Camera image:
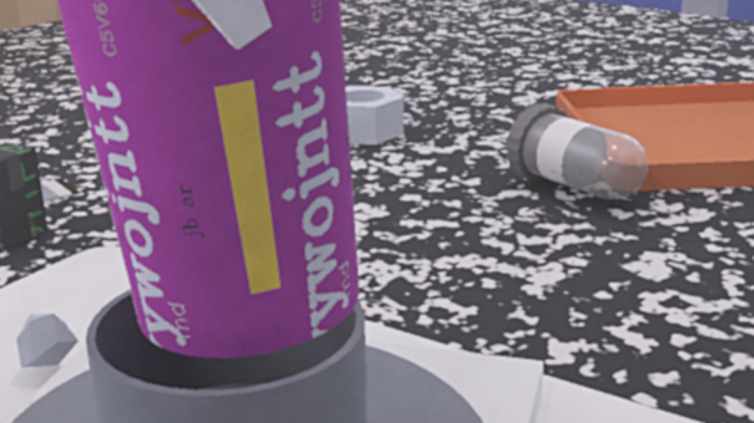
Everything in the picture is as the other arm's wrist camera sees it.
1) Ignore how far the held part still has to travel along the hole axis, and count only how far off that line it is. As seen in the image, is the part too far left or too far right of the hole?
Too far right
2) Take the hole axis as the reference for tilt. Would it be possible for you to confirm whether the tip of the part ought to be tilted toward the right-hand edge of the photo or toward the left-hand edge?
It ought to be tilted toward the left-hand edge.
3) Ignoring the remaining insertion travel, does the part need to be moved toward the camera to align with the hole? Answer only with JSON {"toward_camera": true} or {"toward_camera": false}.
{"toward_camera": true}
